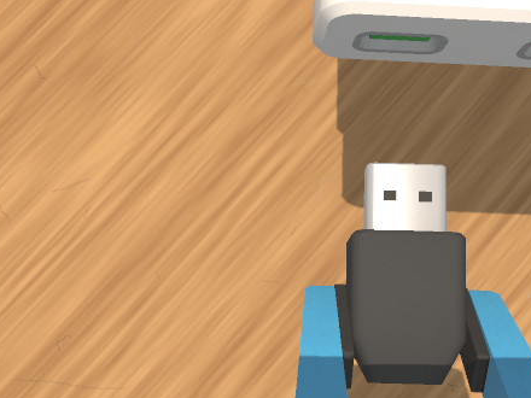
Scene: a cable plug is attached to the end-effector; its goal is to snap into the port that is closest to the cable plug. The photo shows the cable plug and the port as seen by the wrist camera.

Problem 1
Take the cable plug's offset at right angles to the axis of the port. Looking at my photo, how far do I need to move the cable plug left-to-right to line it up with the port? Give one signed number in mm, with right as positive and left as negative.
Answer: -0.8 mm
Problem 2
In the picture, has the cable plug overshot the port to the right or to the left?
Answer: It has overshot to the right.
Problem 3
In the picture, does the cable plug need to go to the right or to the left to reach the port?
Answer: It needs to go to the left.
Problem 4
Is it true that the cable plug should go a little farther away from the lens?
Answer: Yes
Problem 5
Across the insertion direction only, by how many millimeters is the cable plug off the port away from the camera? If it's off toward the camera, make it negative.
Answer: -3.0 mm
